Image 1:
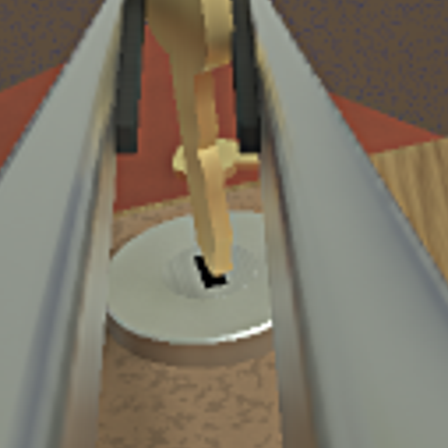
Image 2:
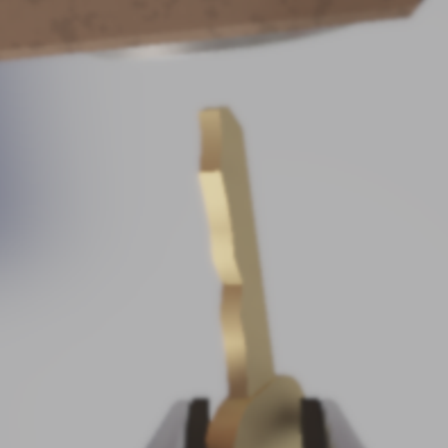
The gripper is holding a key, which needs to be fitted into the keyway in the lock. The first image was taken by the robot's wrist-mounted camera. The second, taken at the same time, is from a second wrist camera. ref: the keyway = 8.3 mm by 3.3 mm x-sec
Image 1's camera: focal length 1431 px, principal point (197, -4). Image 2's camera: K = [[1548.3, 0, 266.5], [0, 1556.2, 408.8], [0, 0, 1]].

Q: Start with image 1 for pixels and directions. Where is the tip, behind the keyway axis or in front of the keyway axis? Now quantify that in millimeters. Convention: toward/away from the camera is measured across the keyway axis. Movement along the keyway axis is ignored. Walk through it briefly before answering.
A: Image 1: tip at (220, 269), keyway at (210, 270)
Image 2: tip at (213, 108), keyway at (224, 34)
Let g be the gap along the axis, d the offset away from image 1's camera, and s the offset to the right in image 1
s ≈ 1.4 mm
In image 1 it looks 0.0 mm out along the axis: 0.83 g + 0.56 d = 0.0
In image 2 it looks 7.4 mm out along the axis: 0.99 g - 0.12 d - 0.01 s = 7.4
Solving: g = 6.3 mm, d = -9.4 mm
Answer: in front, 9.4 mm
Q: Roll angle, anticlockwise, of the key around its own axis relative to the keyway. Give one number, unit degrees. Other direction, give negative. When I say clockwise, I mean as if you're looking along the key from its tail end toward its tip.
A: +14
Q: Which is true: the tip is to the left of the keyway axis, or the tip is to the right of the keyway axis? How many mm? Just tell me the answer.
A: right, 1.4 mm
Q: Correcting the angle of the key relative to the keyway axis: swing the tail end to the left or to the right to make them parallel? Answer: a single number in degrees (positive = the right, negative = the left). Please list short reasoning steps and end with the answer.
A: Tip at (220, 269)
30 mm back along its center line: (191, 69)
If it were straight, that would be at (191, 69)
The difference has a component of 0.0 px to the left
At about 7.9 px/mm, that's 0.0 / 7.9 = 0.0 mm
Its tail end leans asin(0.0 / 30) = 0° that way
Answer: 0
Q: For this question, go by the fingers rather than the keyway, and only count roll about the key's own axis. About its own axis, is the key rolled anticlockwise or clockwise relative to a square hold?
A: anticlockwise
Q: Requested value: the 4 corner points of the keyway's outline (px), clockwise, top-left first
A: (193, 257), (214, 252), (228, 284), (205, 289)
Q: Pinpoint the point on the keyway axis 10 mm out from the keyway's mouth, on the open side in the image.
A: (201, 210)
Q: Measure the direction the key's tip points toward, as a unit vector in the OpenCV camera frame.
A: [0.13, 0.91, 0.40]
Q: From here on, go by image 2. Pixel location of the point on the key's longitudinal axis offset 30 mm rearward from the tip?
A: (249, 373)
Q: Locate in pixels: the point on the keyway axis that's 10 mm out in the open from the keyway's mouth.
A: (236, 124)
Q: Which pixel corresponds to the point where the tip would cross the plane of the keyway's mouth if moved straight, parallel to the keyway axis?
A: (204, 48)
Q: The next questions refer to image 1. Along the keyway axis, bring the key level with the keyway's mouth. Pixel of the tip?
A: (225, 308)
